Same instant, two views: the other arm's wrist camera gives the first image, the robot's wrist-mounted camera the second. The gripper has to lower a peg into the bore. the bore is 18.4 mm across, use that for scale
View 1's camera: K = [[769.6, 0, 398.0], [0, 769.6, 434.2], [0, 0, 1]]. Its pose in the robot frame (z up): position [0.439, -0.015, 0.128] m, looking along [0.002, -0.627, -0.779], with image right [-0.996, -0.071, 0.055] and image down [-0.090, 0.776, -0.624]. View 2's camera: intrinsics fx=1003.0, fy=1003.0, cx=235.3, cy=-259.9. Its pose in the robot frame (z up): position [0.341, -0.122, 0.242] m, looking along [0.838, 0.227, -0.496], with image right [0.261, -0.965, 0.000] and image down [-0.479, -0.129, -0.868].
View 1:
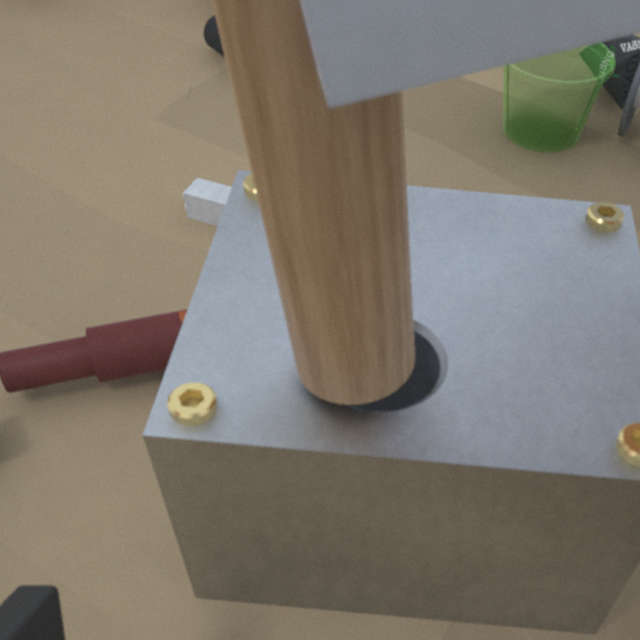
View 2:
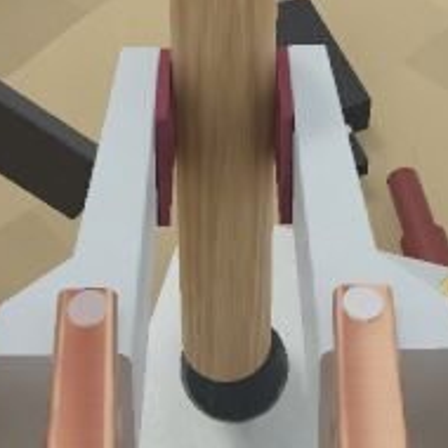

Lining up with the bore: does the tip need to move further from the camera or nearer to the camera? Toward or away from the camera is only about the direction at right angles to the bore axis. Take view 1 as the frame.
further
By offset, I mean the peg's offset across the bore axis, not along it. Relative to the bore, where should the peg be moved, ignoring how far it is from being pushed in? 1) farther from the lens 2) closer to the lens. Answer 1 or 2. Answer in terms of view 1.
1
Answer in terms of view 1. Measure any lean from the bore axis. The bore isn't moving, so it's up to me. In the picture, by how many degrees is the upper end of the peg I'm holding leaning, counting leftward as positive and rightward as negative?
6°
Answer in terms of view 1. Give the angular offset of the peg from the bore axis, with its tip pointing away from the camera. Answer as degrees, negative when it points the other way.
+1
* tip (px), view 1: [355, 358]
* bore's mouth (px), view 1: [378, 359]
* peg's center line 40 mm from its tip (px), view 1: [318, 88]
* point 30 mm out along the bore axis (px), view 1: [388, 178]
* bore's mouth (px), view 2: [234, 364]
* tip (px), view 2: [226, 337]
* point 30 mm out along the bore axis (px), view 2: [234, 267]
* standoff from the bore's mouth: 2 mm
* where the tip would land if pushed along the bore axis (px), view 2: [226, 344]
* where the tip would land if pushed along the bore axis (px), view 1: [355, 369]
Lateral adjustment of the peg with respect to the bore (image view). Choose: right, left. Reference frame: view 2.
Right
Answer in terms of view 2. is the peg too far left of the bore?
yes
